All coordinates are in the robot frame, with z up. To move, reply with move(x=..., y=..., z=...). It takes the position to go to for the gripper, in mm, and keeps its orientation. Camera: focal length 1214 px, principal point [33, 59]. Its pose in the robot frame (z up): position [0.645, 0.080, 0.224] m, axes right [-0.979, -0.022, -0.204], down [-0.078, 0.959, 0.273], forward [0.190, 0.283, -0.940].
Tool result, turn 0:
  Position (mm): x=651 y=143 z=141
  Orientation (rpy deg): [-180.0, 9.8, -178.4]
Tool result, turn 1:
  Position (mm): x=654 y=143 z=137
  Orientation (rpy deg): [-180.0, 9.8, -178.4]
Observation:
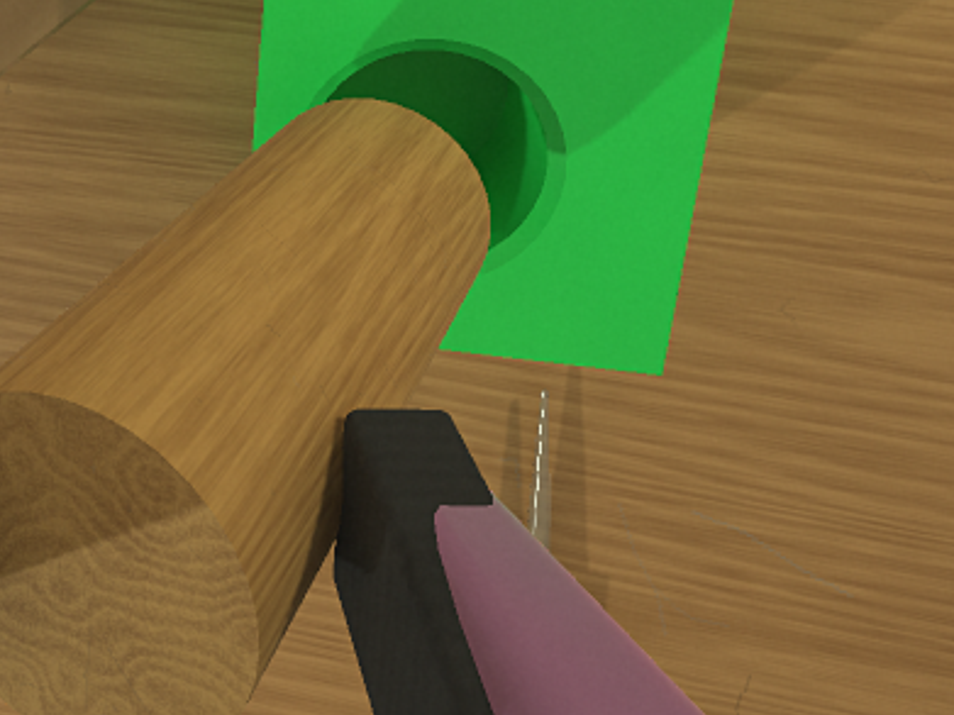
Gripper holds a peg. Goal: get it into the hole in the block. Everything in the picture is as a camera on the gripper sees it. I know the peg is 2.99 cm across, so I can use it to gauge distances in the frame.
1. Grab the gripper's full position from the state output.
x=654 y=143 z=137

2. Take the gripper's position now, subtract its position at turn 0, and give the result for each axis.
x=3 y=0 z=-4

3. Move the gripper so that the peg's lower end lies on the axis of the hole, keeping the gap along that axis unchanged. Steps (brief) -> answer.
Now at x=654 y=143 z=137
Move by x=-8 y=-2 z=0
x: 654 - 8 = 646
y: 143 - 2 = 141
z: 137 + 0 = 137
So: move(x=646, y=141, z=137)

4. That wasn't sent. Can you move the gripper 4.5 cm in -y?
move(x=654, y=98, z=137)
